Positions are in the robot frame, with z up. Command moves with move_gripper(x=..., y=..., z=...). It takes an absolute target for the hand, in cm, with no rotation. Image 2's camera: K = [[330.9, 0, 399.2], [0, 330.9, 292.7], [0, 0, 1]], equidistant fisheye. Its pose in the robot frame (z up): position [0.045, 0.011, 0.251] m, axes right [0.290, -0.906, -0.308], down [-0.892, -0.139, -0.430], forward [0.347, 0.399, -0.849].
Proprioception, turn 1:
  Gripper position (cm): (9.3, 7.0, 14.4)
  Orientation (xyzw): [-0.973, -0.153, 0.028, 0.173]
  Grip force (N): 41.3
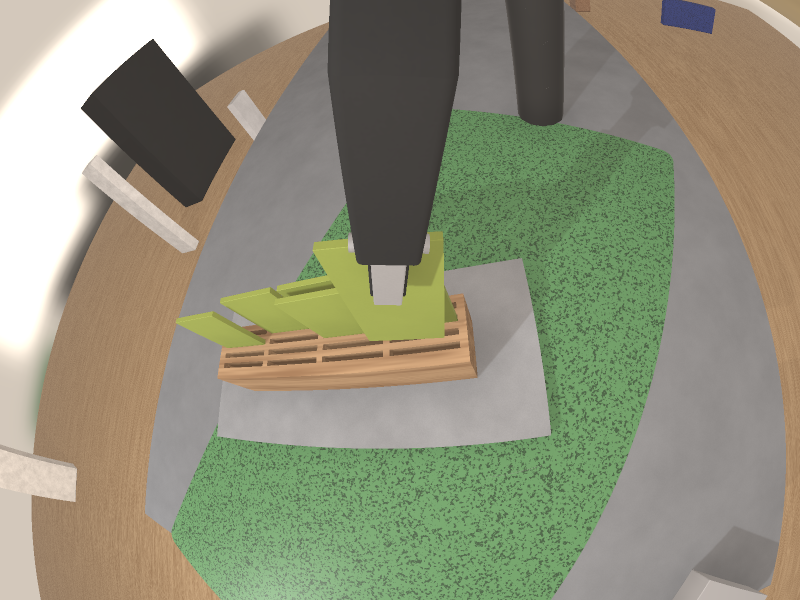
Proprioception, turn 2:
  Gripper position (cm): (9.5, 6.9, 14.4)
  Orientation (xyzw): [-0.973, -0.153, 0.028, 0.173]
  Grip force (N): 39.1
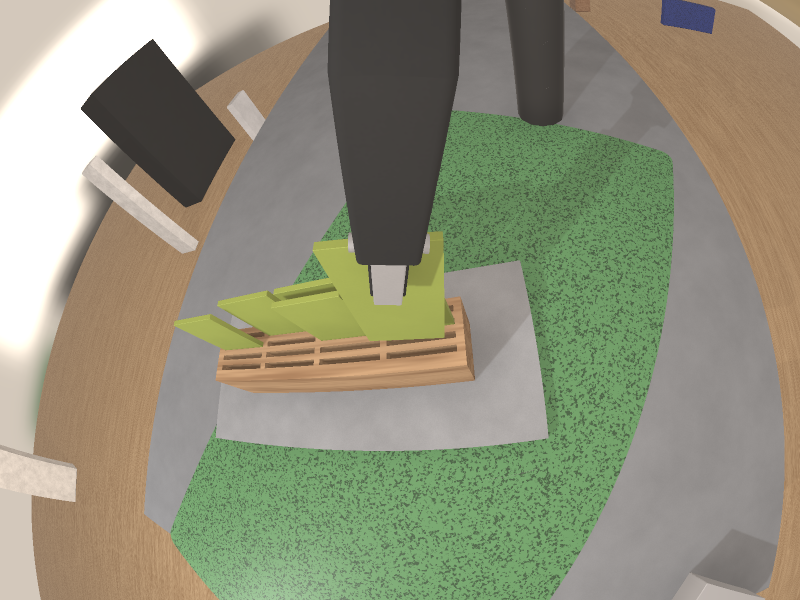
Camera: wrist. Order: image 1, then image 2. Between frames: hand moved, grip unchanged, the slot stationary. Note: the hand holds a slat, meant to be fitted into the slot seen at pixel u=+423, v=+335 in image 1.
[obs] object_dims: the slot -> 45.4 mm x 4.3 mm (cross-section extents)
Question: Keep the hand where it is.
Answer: move_gripper(x=9.5, y=6.9, z=14.4)
